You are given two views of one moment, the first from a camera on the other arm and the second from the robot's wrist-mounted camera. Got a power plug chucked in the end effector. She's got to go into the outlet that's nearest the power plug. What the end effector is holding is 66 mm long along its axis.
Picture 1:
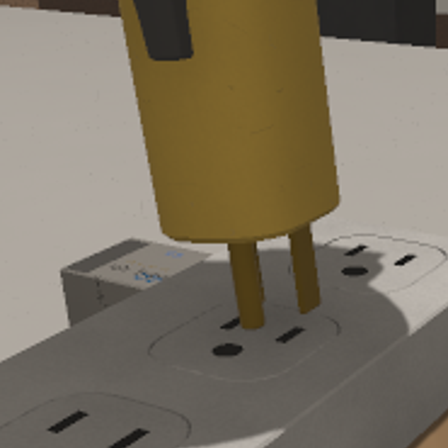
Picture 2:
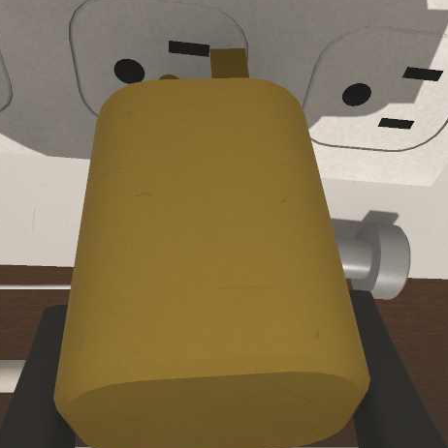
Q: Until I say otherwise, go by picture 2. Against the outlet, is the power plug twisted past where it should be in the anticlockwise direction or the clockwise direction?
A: anticlockwise
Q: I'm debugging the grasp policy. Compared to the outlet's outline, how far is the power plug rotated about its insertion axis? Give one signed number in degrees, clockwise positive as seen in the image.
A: -6°
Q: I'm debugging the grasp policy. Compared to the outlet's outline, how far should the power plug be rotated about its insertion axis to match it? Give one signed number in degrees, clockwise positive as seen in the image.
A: 6°
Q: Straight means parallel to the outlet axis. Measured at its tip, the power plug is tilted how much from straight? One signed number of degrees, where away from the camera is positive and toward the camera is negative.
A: +7°
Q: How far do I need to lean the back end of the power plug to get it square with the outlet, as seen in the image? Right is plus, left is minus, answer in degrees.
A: -3°
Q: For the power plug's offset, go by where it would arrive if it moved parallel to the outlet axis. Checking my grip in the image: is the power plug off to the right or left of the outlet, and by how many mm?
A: Right, 8 mm
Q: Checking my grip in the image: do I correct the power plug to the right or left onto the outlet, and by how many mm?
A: Left, 8 mm
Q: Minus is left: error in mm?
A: 8 mm
